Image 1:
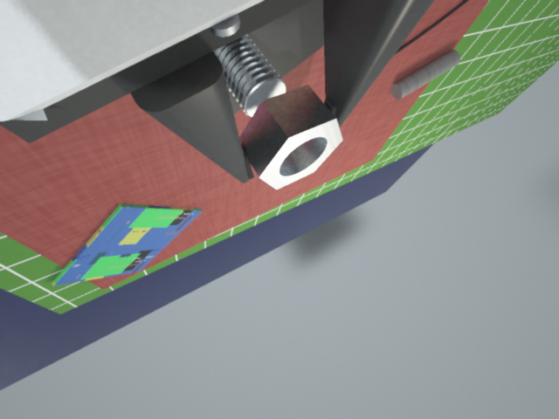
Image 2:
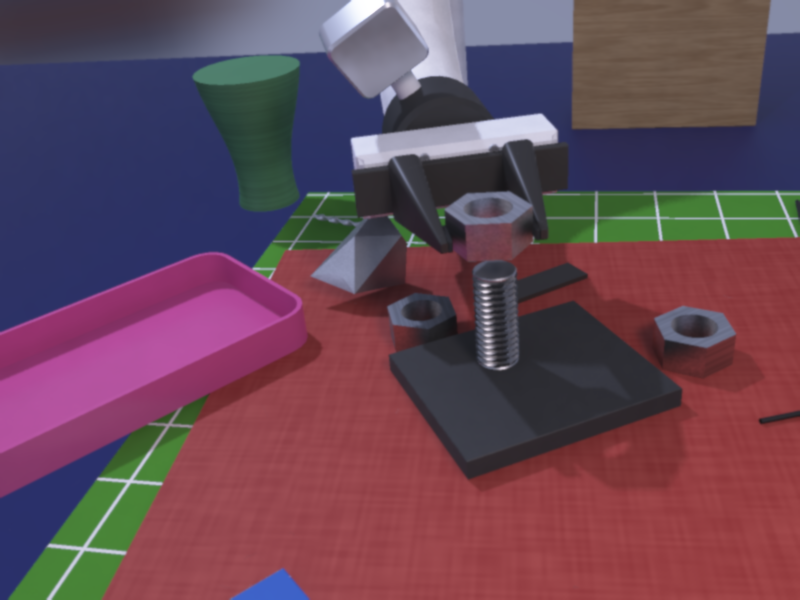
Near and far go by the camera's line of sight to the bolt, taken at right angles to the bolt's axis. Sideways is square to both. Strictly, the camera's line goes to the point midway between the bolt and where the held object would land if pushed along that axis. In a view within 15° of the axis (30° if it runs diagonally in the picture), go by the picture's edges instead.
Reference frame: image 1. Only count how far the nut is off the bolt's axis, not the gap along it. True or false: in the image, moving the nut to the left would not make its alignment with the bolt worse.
False
